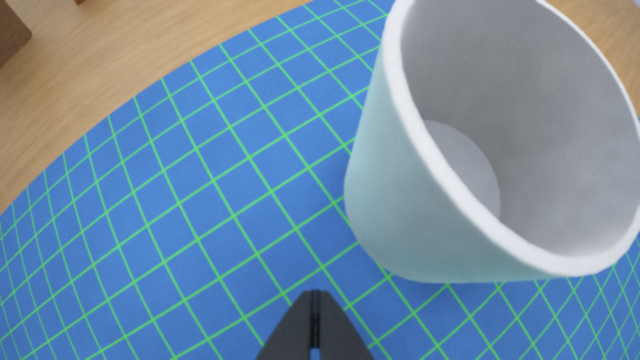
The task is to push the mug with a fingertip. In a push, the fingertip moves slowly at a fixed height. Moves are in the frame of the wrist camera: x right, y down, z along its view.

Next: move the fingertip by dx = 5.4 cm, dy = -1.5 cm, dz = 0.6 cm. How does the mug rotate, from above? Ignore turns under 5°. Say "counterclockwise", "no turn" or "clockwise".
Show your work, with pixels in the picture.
The push goes from (315, 307) to (437, 264).
In the picture, it goes mostly right.
The center of mass is at (477, 166). Projected to the push's height, it's at (448, 188).
The push's line passes below the center of mass.
Pushing right, below the center of mass, turns it counterclockwise.
Answer: counterclockwise
